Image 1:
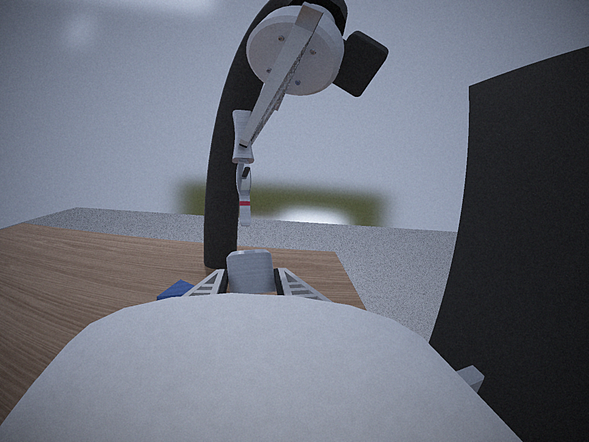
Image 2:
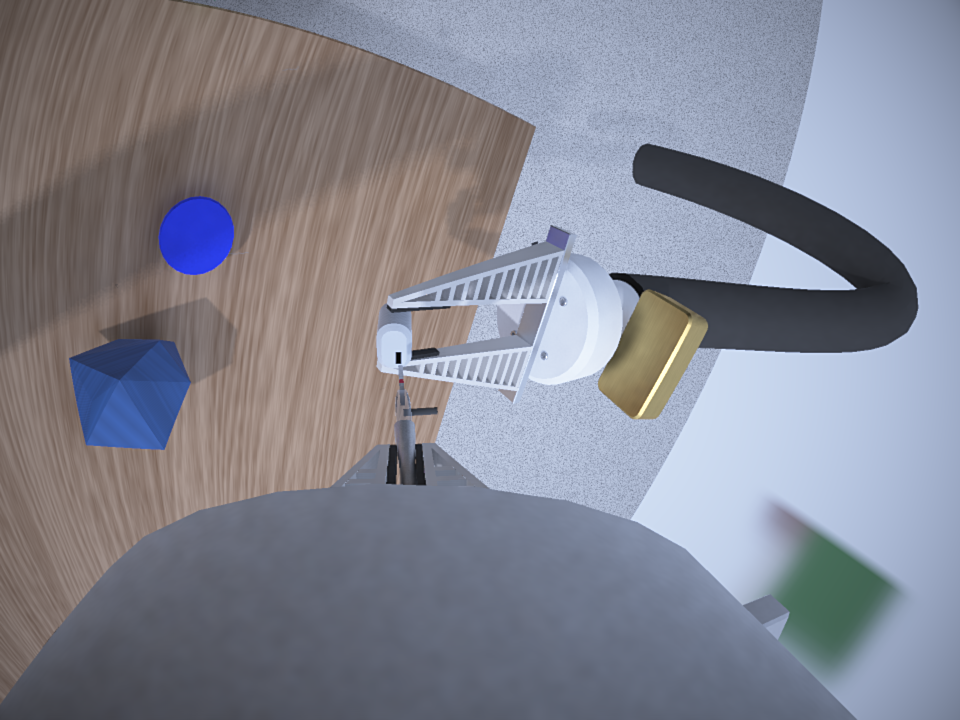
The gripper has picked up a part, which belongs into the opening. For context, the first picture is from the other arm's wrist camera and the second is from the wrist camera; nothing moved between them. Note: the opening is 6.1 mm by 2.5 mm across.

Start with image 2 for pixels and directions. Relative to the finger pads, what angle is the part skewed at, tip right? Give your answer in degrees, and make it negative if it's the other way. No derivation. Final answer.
-2
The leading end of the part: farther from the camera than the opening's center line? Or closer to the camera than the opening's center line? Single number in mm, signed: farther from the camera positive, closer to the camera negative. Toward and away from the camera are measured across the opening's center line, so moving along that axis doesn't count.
-3.9
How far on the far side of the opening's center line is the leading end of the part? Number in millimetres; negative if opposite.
-3.9
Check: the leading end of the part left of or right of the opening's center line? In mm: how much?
right, 0.9 mm
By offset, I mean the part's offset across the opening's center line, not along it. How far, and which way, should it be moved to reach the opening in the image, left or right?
0.9 mm left
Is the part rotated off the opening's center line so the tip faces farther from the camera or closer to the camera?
farther
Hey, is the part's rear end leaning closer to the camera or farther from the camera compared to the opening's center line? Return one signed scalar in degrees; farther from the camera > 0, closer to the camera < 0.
-2
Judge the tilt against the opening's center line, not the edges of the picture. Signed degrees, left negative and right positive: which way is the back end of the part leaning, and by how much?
+2°
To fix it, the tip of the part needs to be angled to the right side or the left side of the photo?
It needs to be angled to the right side.
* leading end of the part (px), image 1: [245, 225]
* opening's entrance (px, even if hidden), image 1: [240, 252]
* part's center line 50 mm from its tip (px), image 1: [242, 141]
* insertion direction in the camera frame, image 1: [0.15, 0.94, -0.29]
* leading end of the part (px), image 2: [400, 369]
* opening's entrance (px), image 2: [398, 357]
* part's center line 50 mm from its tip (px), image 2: [407, 462]
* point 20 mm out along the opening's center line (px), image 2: [398, 388]
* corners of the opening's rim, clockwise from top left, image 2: [395, 351], [401, 351], [401, 363], [395, 363]
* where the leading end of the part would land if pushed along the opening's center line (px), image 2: [400, 350]
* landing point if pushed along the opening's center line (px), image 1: [248, 251]
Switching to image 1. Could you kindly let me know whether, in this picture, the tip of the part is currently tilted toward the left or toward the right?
The tip is tilted toward the left.
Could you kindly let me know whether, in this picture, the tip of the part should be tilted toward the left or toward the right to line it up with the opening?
The tip should be tilted toward the right.
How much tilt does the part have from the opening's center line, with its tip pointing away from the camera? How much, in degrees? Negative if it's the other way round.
+2
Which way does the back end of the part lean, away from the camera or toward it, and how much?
Toward the camera, 2 degrees.
